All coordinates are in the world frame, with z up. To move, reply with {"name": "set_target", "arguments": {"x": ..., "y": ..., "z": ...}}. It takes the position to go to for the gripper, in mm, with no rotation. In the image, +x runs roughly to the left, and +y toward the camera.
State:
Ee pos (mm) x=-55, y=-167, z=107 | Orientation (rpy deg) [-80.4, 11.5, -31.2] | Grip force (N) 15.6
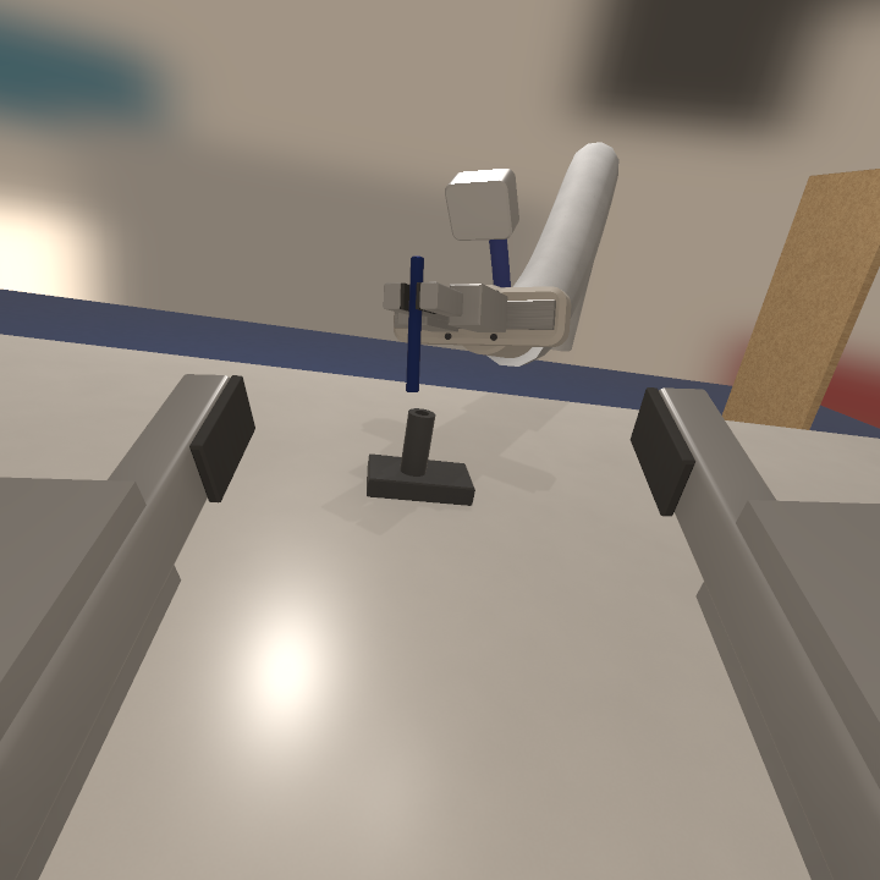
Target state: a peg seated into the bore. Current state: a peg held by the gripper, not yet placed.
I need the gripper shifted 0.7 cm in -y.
{"name": "set_target", "arguments": {"x": -55, "y": -174, "z": 107}}
